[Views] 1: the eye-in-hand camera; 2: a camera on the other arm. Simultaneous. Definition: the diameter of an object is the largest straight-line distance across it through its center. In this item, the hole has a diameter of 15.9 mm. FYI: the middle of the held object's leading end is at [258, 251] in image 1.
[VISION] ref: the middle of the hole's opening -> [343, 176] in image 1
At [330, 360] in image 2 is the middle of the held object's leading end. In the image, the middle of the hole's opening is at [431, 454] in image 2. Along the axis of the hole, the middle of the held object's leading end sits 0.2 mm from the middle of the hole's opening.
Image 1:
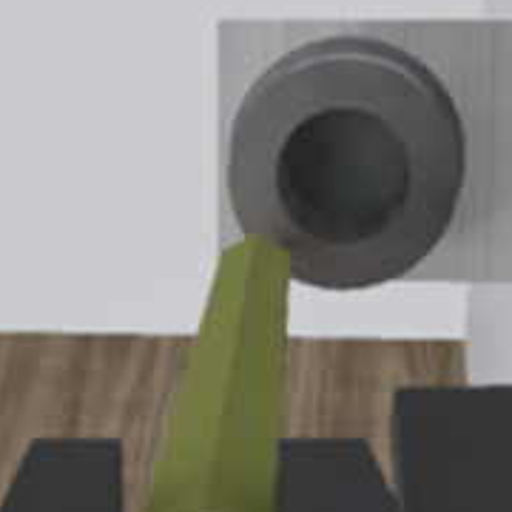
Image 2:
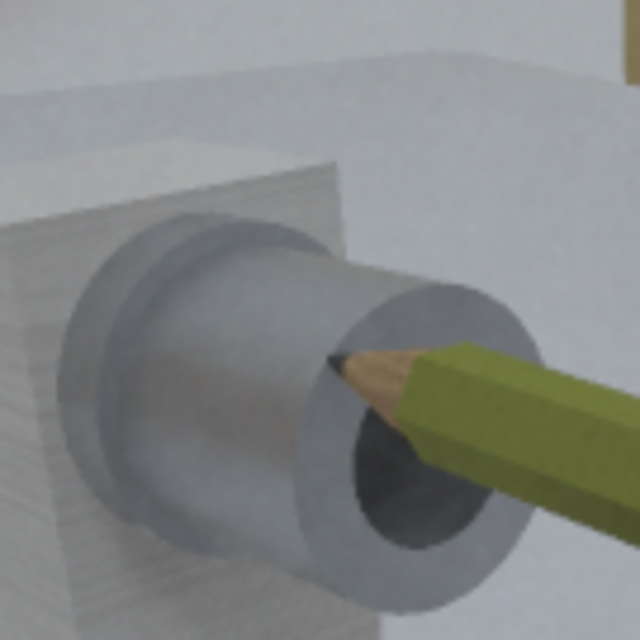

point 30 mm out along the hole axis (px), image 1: [338, 205]
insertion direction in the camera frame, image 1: [0.10, -0.20, 0.97]
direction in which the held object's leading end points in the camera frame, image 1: [0.06, -0.23, 0.97]
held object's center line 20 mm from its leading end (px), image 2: [501, 422]
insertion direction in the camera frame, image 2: [-0.65, -0.31, 0.69]
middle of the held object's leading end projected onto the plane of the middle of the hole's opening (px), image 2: [329, 360]
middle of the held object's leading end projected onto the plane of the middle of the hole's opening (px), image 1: [258, 251]

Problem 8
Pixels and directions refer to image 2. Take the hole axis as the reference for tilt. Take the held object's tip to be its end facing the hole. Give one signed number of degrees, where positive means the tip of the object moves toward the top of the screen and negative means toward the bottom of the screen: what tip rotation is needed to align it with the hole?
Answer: -2

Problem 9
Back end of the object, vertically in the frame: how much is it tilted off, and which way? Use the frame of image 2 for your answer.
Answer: 2°, down

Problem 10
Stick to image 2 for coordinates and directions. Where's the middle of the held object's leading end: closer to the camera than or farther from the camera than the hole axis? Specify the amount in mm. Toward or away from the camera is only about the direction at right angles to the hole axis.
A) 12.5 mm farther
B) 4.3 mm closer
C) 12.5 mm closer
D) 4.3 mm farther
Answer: C

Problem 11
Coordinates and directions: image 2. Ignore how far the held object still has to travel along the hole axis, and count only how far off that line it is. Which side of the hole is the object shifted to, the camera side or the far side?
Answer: The camera side, 12.5 mm.

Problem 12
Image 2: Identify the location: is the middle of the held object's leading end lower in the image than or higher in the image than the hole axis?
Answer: higher

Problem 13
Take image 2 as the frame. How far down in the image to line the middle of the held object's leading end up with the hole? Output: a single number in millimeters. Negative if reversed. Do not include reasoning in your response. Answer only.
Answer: 4.7

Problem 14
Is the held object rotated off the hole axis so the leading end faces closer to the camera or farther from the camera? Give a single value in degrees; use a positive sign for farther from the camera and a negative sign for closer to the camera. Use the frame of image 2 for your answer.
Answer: 0

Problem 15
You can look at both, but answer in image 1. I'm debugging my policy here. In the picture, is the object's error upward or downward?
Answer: Downward

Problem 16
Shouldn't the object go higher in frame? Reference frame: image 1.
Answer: Yes

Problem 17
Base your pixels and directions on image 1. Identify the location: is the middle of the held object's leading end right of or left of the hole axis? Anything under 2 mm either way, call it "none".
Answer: left

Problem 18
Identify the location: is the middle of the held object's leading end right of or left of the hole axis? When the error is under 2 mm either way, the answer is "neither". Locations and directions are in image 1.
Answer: left

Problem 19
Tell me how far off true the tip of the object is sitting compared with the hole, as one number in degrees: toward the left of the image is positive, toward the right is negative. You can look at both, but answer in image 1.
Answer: 2°
